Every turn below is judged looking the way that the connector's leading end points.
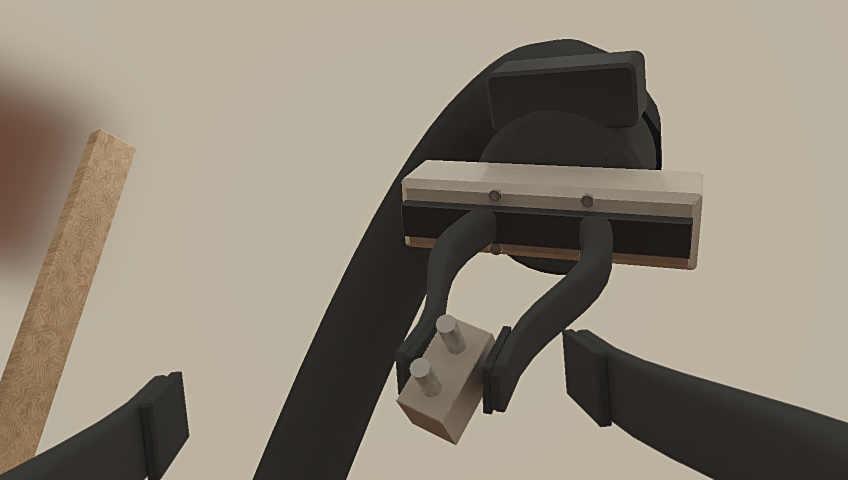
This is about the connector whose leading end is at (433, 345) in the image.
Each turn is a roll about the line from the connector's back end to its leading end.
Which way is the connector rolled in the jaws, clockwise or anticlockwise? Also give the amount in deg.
16° anticlockwise

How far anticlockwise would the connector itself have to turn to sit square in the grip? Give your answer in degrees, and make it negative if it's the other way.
-16
